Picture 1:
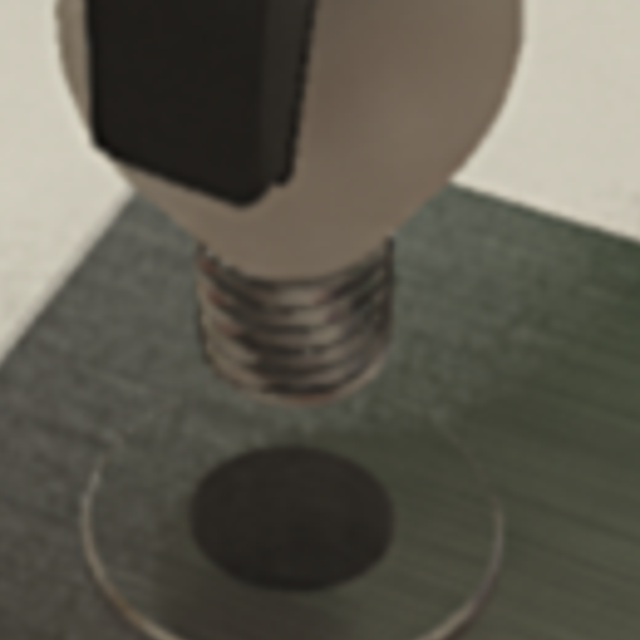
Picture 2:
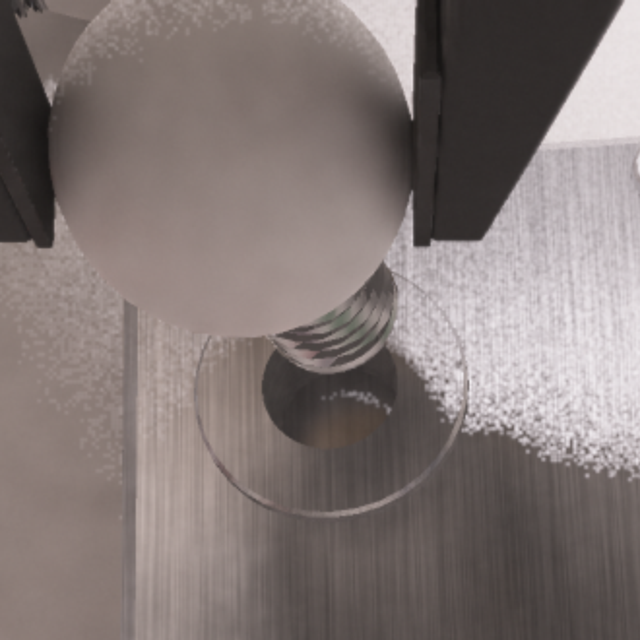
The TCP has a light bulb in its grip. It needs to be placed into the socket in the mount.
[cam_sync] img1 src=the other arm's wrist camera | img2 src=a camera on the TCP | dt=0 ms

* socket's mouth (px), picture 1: (291, 517)
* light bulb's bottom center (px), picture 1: (295, 337)
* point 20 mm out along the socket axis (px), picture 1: (303, 275)
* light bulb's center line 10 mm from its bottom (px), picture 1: (293, 225)
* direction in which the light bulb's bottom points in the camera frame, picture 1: [0.09, 0.64, 0.76]
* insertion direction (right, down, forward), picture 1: [0.03, 0.73, 0.68]
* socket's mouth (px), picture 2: (329, 384)
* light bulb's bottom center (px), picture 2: (334, 312)
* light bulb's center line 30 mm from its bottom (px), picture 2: (219, 132)
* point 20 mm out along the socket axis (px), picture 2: (297, 290)
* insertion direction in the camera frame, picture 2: [0.07, 0.26, 0.96]
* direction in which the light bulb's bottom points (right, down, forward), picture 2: [0.20, 0.24, 0.95]
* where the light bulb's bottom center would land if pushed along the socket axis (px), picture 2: (351, 370)
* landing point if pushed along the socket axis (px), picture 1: (288, 489)

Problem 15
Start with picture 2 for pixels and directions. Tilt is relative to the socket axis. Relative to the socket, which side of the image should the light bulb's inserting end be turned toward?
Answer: Left

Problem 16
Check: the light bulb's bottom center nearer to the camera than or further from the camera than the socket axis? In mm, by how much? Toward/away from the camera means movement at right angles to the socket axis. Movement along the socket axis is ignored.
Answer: further, 0.6 mm

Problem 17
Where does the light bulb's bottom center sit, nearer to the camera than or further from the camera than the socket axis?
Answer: further
